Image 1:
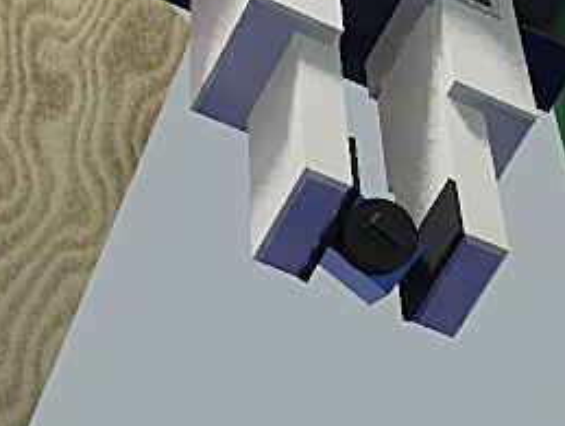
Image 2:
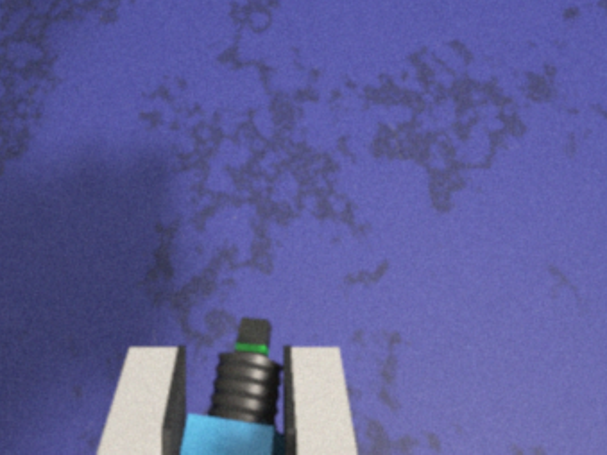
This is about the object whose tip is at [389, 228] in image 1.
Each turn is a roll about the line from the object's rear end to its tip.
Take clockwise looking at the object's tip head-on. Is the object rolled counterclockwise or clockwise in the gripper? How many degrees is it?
19° clockwise
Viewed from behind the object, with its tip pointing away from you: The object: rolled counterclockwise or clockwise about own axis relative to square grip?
Counterclockwise
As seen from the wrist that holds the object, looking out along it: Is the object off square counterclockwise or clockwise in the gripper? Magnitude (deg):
19° counterclockwise
